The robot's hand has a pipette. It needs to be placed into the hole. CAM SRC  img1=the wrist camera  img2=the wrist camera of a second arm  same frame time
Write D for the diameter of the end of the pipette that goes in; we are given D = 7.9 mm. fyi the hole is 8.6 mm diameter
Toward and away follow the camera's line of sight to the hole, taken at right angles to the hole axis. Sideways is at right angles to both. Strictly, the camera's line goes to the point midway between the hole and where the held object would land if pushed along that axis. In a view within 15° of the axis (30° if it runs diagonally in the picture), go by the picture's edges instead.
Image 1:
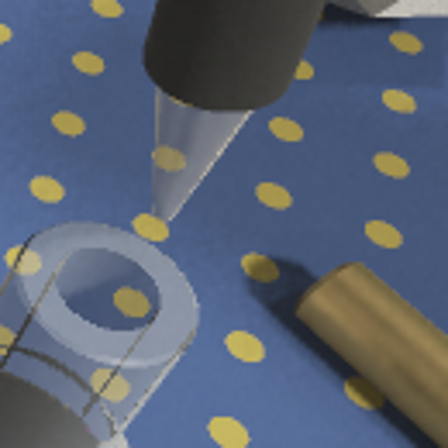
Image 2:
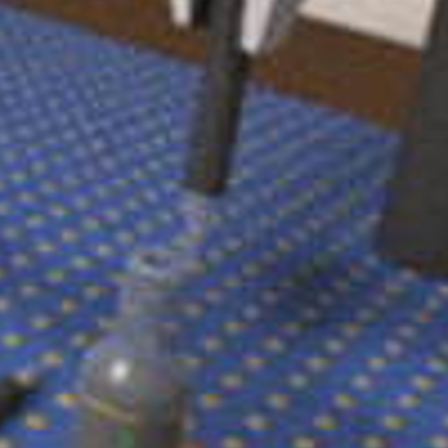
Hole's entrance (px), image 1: (107, 288)
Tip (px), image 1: (162, 215)
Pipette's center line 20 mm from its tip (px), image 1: (217, 59)
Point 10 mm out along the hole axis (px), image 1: (153, 216)
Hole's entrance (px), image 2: (159, 259)
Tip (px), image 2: (189, 271)
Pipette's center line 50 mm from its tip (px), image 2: (228, 55)
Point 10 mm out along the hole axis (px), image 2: (167, 221)
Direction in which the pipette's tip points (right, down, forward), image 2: [-0.16, 0.97, 0.19]
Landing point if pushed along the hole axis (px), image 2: (188, 276)
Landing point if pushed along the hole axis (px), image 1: (156, 224)
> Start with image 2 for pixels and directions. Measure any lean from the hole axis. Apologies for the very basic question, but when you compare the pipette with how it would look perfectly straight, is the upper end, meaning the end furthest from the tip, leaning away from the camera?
Yes
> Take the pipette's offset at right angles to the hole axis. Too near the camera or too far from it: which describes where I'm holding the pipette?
Too near the camera.
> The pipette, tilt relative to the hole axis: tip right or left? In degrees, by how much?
Right, 1°
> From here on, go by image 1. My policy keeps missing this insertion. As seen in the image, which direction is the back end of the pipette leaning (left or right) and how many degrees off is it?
Left, 8 degrees
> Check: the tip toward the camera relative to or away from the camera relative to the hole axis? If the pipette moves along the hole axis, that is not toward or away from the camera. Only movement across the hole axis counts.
Away
